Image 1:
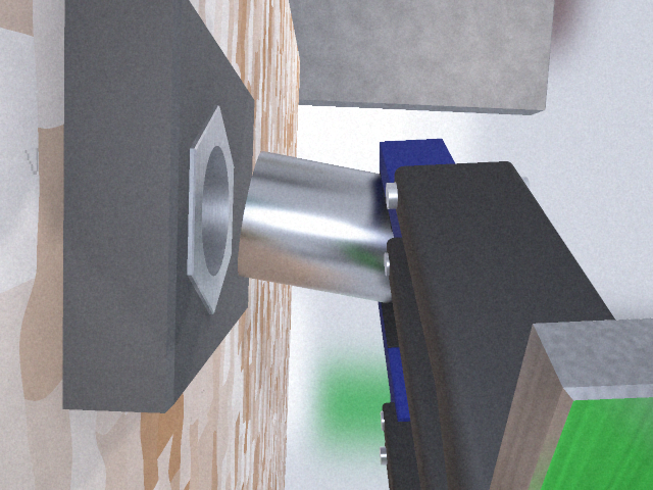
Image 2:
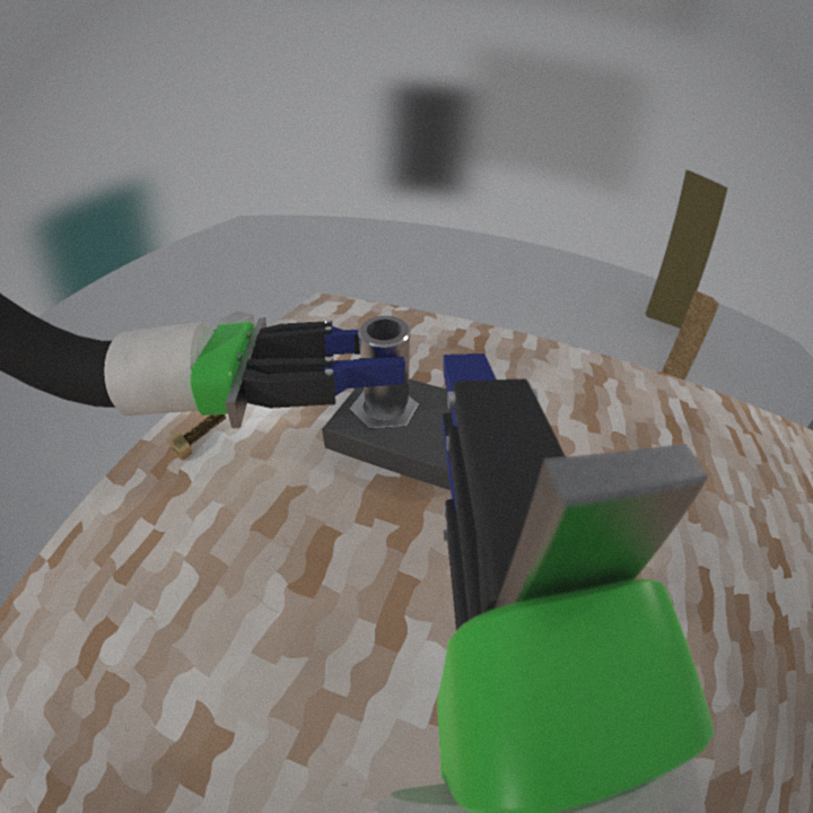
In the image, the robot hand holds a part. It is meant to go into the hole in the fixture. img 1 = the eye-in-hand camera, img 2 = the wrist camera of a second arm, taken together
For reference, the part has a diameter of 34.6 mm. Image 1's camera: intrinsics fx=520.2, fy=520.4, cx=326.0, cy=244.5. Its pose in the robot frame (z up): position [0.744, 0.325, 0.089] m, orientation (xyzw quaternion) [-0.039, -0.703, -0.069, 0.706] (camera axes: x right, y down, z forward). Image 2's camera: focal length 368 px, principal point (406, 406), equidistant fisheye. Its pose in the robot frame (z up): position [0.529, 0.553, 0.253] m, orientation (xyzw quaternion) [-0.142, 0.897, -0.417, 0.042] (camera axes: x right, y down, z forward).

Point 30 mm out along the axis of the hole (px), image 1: (328, 216)
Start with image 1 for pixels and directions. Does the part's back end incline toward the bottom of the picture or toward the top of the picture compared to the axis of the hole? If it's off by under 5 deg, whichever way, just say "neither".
Down
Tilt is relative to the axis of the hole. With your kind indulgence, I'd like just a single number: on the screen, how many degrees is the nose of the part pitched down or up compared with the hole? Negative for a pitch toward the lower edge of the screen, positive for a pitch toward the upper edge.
+8°
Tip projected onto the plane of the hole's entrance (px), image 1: (218, 212)
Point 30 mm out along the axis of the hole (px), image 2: (384, 375)
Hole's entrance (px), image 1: (217, 211)
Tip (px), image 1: (251, 213)
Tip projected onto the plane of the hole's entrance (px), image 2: (386, 406)
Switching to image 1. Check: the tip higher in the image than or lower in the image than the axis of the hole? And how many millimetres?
0.2 mm lower
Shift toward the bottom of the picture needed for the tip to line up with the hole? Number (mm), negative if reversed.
-0.2
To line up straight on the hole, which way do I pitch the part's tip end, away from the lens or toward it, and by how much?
Away from the lens, 2°
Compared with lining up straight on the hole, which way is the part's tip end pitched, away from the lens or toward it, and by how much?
Toward the lens, 2°
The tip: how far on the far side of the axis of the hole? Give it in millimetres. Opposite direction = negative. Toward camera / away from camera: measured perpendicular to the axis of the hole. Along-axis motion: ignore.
2.0
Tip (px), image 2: (386, 397)
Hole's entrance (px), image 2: (384, 405)
